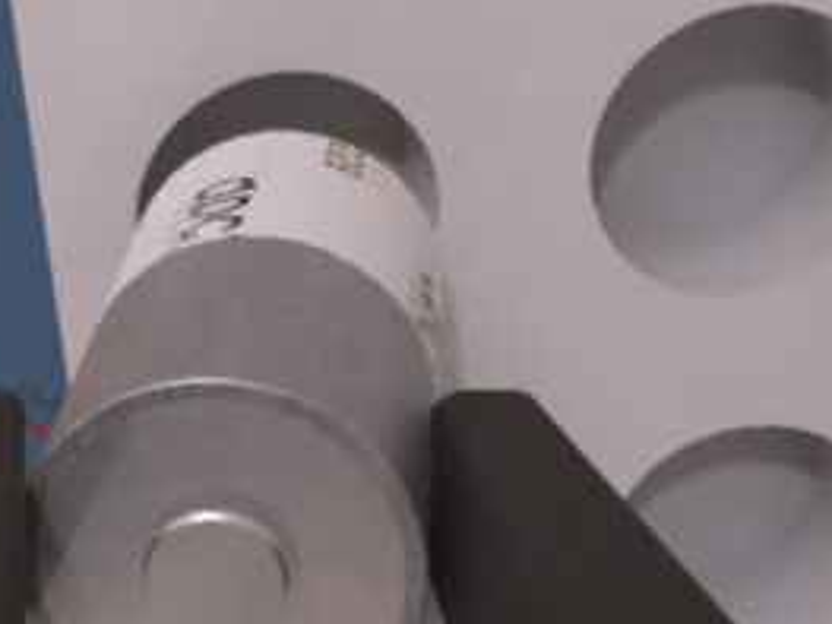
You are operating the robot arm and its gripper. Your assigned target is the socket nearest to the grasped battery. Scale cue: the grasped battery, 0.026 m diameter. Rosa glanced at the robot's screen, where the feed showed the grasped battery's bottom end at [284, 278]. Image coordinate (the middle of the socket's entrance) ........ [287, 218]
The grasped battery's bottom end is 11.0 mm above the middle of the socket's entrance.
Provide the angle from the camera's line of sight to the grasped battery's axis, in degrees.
21.9
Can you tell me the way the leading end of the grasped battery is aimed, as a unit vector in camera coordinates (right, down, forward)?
[0.20, -0.41, 0.89]
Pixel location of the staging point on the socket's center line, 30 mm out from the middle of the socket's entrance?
[332, 357]
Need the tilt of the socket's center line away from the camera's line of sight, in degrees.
21.6
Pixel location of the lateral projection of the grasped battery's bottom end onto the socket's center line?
[302, 264]
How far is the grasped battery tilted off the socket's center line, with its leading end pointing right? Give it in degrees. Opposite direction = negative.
10.5
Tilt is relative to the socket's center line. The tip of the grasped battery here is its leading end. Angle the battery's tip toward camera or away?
toward
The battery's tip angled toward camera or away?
away
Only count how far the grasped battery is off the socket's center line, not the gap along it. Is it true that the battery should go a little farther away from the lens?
No
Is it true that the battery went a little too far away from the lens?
Yes
